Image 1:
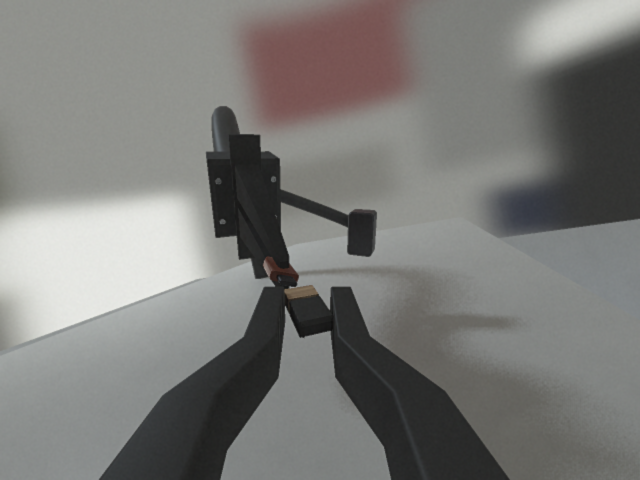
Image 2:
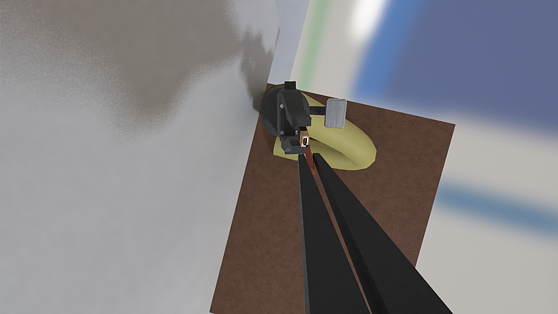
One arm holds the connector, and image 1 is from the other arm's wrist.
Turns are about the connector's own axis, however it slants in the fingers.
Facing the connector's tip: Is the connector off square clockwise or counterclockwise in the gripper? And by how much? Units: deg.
clockwise, 19°
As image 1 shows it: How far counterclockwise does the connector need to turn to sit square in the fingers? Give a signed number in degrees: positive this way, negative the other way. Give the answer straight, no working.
19
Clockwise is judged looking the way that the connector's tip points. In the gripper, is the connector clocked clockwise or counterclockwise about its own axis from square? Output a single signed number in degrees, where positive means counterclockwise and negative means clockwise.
19
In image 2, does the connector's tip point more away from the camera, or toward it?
away
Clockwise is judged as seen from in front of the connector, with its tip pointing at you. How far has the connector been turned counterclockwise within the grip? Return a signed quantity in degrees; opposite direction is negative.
-19
